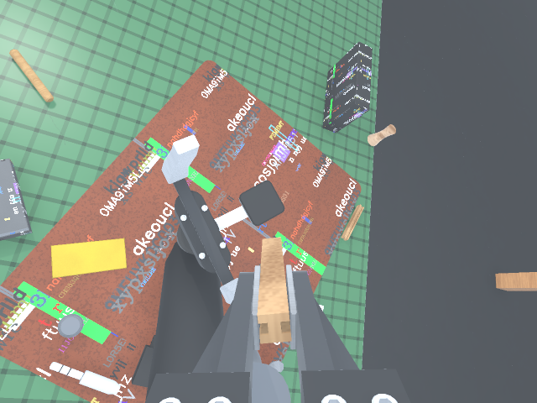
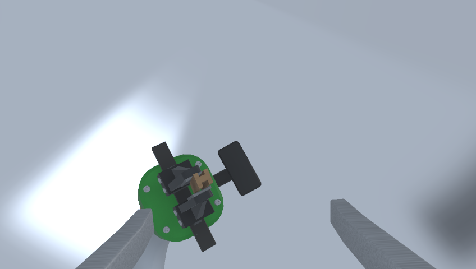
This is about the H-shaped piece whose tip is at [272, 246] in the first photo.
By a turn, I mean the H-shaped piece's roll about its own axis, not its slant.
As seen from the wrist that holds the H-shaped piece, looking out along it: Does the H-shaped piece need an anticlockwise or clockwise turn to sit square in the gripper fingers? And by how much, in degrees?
4 degrees clockwise
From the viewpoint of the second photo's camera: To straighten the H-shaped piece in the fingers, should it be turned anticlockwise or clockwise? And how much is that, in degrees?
4 degrees anticlockwise
